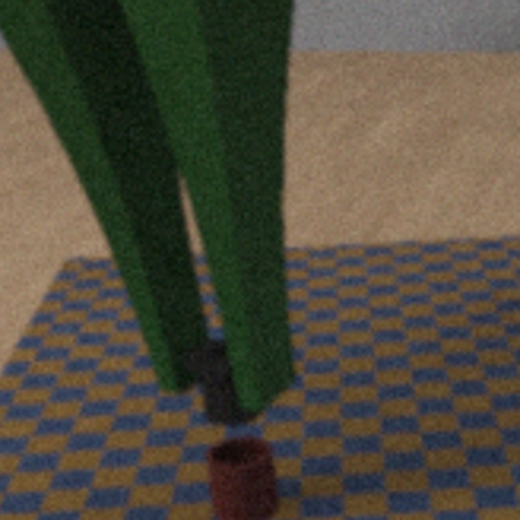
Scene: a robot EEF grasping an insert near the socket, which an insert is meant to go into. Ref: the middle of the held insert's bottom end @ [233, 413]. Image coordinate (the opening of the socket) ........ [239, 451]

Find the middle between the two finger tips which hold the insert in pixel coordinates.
[229, 389]
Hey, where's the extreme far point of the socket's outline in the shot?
[237, 438]
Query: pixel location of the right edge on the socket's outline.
[267, 448]
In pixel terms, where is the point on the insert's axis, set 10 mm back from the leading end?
[229, 379]
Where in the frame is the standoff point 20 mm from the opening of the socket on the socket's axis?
[230, 385]
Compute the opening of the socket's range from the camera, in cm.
32.8 cm
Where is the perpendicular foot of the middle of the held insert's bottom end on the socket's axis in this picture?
[234, 413]
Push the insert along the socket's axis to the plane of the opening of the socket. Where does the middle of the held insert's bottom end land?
[239, 451]
